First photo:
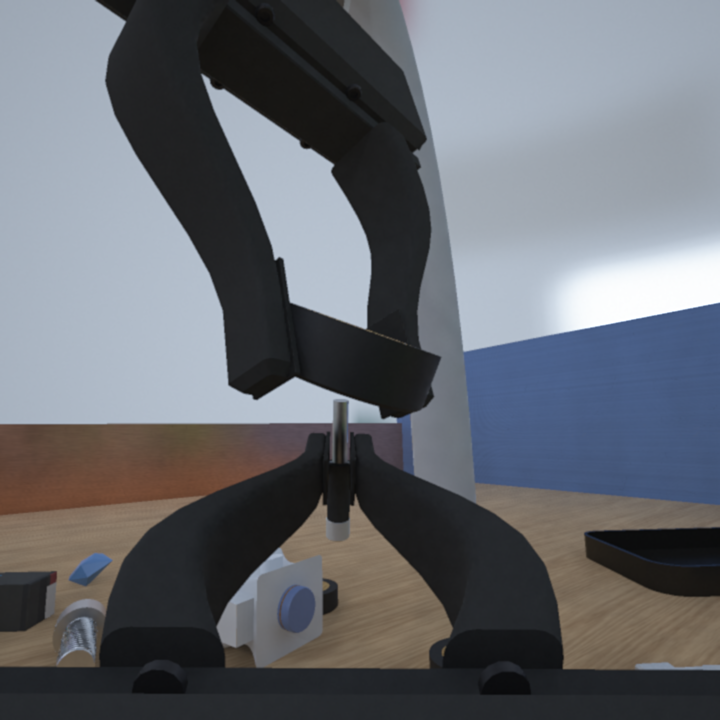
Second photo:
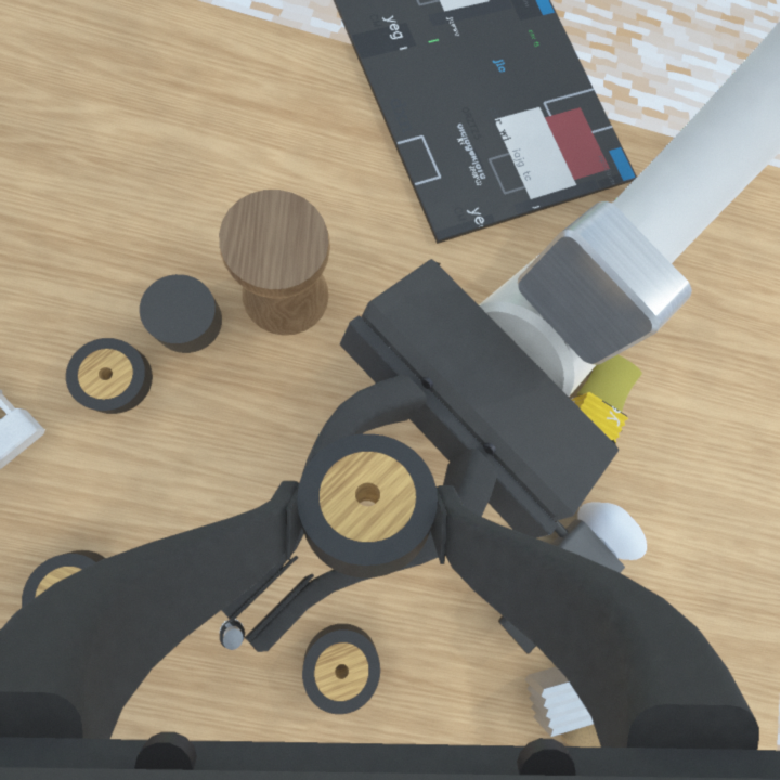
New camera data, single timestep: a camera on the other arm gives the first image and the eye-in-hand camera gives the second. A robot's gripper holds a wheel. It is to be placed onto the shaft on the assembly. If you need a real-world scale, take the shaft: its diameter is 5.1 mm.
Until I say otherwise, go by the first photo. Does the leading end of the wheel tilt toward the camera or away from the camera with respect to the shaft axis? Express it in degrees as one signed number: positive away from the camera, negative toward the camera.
-1
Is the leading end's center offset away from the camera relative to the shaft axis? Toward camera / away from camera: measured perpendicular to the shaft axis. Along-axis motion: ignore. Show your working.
Leading end at (340, 381), shaft at (341, 400)
Gap along the axis ≈ 13.6 mm
Pushed straight on, it lands at (338, 441)
Its miss has a component of 40.1 px toward the camera
Scale that way ≈ 0.86 px/mm
Offset = 40.1 / 0.86 = 46.6 mm
So: no
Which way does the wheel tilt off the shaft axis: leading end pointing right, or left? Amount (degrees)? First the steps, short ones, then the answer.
Leading end at (340, 381)
10 mm back along its center line: (355, 338)
If it were straight, that would be at (341, 335)
The difference has a component of 14.4 px right
At about 4.62 px/mm, that's 14.4 / 4.62 = 3.1 mm
Its rear end leans asin(3.1 / 10) = 18° that way, so its leading end points left
So: 18° left
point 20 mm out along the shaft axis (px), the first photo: (342, 338)
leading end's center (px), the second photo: (367, 511)
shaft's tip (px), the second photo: (233, 639)
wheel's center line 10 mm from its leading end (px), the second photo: (367, 498)
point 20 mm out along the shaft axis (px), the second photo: (234, 644)
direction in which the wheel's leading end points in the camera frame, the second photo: [-0.04, 0.57, 0.82]
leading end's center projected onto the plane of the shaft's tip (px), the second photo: (356, 519)
